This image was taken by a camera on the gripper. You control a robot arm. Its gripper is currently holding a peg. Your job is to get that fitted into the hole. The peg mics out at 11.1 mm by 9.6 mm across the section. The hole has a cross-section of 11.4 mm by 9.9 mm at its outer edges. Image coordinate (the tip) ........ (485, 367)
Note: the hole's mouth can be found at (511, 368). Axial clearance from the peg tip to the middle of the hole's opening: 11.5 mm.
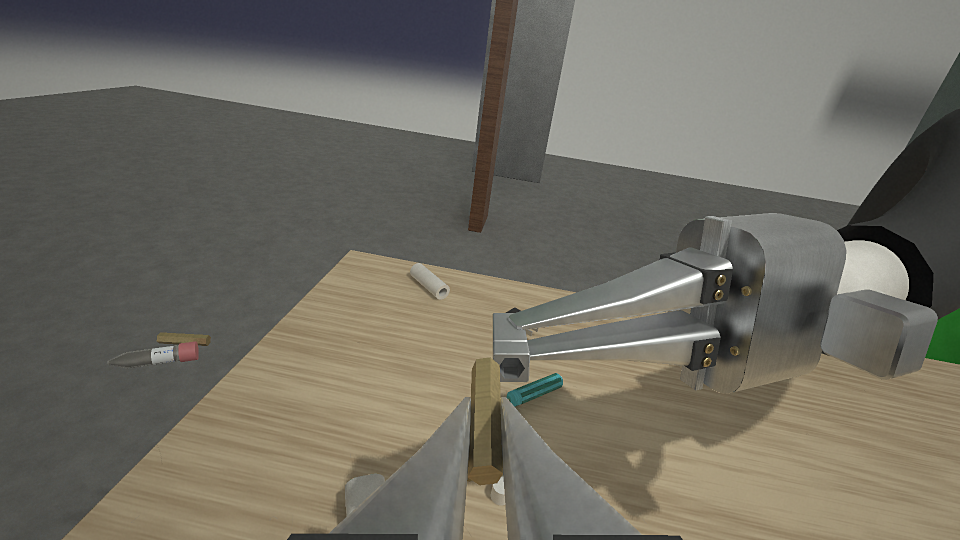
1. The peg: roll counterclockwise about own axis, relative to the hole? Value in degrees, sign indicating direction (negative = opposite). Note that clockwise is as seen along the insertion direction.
11
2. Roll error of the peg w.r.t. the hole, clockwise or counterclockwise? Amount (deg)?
11 degrees counterclockwise
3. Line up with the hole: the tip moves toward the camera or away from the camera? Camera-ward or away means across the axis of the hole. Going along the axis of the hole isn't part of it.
Away
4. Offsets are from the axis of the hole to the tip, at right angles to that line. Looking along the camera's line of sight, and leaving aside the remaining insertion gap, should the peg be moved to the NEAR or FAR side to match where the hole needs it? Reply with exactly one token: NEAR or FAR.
FAR
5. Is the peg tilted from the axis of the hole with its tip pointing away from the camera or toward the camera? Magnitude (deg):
15 degrees toward
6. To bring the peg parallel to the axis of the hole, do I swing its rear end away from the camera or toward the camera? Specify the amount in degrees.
15 degrees toward
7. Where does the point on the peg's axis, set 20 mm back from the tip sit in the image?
(485, 408)
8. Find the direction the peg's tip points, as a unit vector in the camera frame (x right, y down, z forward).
[0.00, -0.54, 0.84]
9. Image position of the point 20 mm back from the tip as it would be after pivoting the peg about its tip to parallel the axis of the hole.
(485, 397)
